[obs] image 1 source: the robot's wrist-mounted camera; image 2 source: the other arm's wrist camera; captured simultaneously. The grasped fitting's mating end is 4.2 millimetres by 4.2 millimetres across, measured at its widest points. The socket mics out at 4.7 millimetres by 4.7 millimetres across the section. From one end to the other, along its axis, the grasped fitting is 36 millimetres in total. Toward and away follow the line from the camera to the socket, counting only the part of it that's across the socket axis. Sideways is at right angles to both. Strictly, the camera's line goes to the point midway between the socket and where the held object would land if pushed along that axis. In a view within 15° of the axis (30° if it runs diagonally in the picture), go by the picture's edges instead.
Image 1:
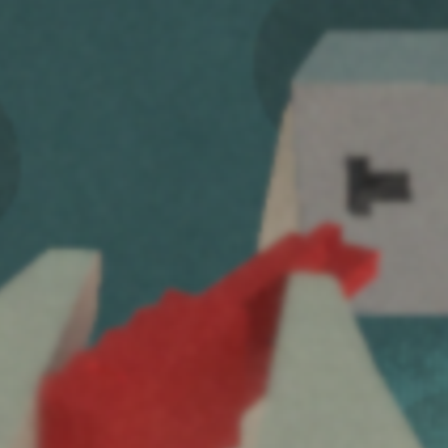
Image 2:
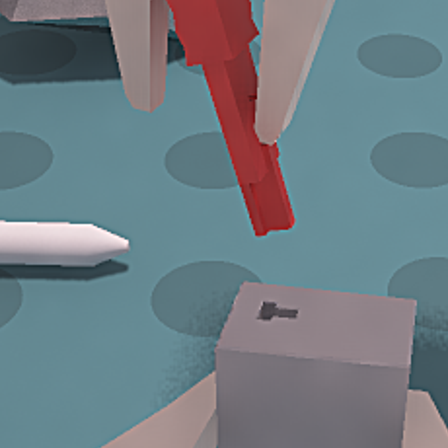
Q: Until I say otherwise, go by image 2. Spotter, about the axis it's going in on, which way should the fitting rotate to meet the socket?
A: Counterclockwise
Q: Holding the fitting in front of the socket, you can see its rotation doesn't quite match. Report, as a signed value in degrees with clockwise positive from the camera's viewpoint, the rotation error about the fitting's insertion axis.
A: +8 degrees
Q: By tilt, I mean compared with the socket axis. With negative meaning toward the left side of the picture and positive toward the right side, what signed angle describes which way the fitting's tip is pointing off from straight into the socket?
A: +16°
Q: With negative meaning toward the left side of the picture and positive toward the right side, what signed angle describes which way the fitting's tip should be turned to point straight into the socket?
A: -16°
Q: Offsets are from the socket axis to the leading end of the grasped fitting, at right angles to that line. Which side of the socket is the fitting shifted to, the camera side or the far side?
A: The camera side, 1.1 mm.
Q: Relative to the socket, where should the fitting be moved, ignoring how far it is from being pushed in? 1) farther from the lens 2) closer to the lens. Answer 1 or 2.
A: 1
